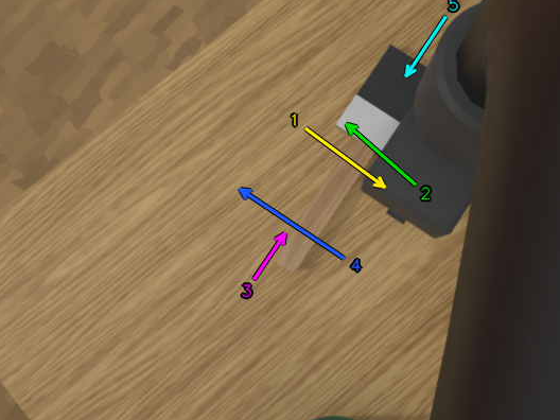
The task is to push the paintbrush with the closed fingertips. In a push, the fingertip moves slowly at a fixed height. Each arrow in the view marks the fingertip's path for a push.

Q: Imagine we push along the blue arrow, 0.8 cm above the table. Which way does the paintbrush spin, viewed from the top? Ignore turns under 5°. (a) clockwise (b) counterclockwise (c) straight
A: a
